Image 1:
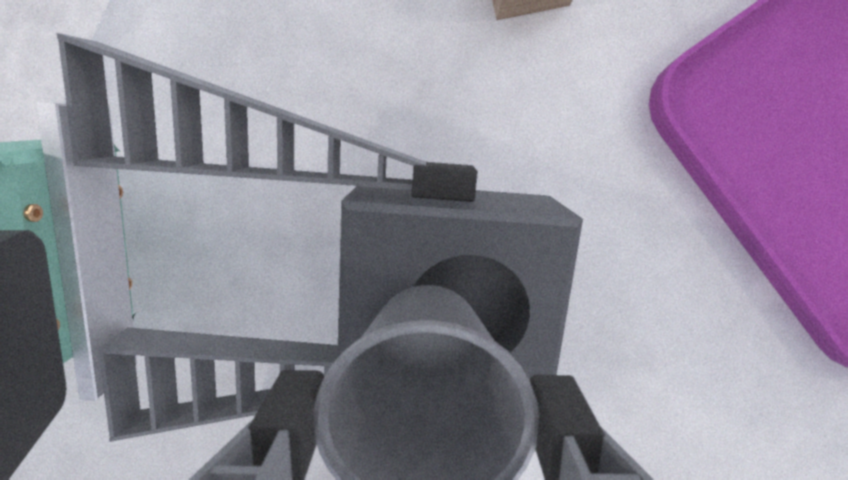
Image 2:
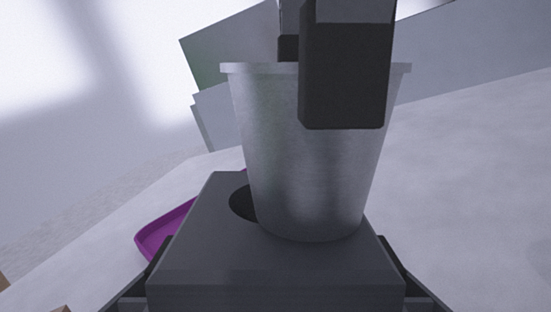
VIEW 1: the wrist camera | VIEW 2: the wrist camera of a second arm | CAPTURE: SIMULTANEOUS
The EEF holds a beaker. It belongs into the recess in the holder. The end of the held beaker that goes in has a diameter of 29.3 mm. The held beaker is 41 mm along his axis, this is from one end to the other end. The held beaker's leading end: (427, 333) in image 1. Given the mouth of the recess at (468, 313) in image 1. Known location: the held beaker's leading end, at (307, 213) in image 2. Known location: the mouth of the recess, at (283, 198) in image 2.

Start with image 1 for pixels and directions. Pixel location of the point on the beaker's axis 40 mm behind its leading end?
(425, 426)

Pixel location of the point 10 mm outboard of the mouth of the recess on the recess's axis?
(471, 330)

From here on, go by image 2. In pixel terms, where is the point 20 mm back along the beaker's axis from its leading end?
(309, 145)

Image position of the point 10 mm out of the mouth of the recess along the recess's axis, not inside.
(283, 169)

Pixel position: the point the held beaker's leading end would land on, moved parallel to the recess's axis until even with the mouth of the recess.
(307, 214)

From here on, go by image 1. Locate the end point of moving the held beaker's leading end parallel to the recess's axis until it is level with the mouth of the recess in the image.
(427, 332)

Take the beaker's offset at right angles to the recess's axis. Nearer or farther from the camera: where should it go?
nearer

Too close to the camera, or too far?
Too far.

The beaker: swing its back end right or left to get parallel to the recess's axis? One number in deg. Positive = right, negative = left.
0

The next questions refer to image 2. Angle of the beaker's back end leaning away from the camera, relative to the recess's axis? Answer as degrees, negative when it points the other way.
0
